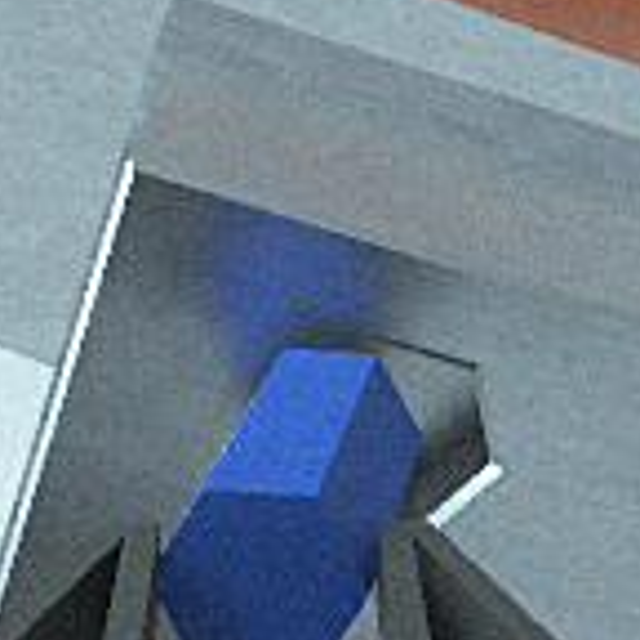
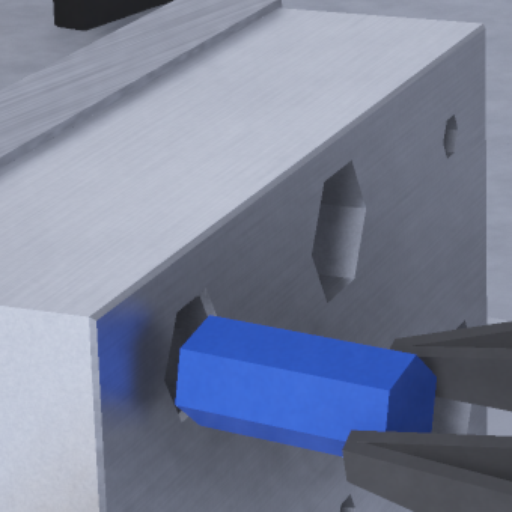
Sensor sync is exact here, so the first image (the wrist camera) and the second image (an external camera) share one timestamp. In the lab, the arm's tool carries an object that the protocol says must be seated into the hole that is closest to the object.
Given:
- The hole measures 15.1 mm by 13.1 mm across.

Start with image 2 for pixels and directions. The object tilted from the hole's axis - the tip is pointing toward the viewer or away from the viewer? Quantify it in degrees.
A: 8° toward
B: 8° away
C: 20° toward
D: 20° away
B
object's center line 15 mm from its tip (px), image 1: (295, 505)
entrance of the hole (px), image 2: (194, 355)
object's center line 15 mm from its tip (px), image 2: (310, 392)
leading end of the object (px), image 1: (329, 430)
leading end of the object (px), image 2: (204, 370)

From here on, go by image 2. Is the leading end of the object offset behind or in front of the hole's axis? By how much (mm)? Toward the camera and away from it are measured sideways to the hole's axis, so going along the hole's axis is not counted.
5.2 mm in front
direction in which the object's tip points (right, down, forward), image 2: [-0.88, -0.11, 0.46]
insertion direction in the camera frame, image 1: [-0.02, -0.19, 0.98]
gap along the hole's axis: 4.0 mm

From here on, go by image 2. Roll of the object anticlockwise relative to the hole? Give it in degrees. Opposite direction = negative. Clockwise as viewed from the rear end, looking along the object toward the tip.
17

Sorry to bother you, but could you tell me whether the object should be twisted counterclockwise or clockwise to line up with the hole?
Clockwise
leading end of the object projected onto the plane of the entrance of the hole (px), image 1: (330, 409)

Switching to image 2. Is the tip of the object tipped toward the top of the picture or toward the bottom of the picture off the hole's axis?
up

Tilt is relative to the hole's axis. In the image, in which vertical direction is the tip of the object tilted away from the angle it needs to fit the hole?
Up
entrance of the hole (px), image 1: (396, 438)
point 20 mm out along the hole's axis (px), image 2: (343, 374)
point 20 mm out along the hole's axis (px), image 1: (400, 553)
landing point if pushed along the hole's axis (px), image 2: (175, 366)

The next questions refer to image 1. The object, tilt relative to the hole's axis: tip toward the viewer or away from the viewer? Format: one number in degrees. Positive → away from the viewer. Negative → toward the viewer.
3

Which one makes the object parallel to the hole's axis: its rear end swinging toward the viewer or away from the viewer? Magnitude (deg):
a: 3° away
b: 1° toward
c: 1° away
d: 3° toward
a
